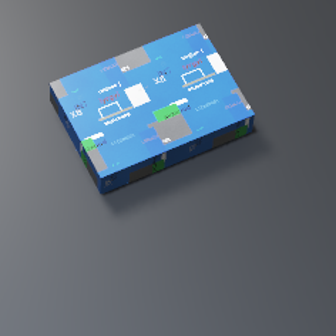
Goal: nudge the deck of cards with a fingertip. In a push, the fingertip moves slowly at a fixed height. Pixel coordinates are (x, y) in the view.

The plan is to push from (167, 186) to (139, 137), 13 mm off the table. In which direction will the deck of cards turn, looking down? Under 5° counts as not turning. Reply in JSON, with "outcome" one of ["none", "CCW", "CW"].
{"outcome": "CW"}
